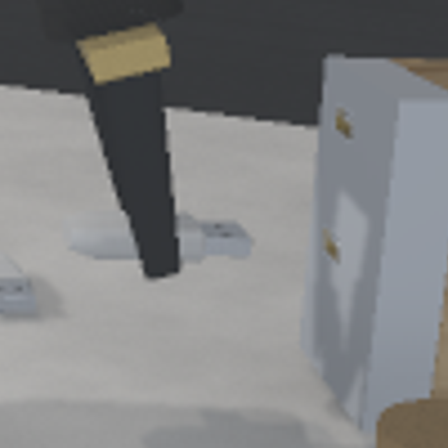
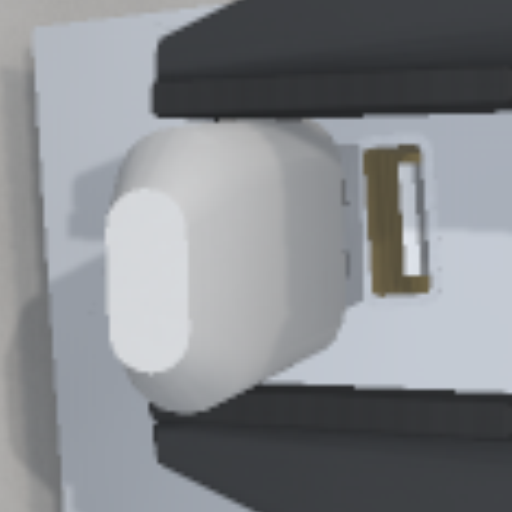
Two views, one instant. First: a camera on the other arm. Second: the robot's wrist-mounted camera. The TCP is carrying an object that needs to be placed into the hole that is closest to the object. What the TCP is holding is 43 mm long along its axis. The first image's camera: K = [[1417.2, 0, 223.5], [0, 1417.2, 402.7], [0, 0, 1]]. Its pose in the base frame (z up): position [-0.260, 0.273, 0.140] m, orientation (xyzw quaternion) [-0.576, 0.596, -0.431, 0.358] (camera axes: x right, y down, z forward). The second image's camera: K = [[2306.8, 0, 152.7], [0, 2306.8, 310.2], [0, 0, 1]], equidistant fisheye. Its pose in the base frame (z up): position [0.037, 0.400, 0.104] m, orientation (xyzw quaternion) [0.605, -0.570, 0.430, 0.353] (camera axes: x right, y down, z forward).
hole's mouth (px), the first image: (331, 245)
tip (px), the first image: (244, 239)
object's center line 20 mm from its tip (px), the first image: (162, 236)
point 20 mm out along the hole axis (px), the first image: (250, 244)
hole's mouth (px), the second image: (396, 220)
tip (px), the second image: (334, 223)
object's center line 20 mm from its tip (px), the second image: (258, 246)
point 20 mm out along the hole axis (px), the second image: (323, 216)
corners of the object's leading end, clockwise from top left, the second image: (303, 144), (361, 143), (364, 301), (307, 301)
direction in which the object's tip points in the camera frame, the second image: [0.33, -0.12, 0.94]
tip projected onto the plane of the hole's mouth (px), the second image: (413, 226)
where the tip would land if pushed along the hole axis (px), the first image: (333, 240)
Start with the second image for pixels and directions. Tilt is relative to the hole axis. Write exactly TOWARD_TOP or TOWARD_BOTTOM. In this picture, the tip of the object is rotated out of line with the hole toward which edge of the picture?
TOWARD_TOP
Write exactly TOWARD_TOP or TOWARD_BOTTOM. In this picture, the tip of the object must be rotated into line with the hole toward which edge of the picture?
TOWARD_BOTTOM
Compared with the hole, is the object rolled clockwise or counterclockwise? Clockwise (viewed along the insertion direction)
clockwise
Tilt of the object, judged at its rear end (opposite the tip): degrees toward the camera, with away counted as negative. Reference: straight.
3.3°
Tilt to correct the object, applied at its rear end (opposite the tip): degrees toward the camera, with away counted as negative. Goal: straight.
-3.3°
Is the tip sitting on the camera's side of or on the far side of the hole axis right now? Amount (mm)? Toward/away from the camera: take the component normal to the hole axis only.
1.5 mm to the camera's side
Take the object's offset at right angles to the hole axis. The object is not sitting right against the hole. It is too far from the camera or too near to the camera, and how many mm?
Too near to the camera, by 1.5 mm.
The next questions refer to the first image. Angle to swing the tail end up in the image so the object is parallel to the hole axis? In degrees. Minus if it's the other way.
-1.1
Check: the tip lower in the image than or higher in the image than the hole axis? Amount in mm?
1.2 mm higher
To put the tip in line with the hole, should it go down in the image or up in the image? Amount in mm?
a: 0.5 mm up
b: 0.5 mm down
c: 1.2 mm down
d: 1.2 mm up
c
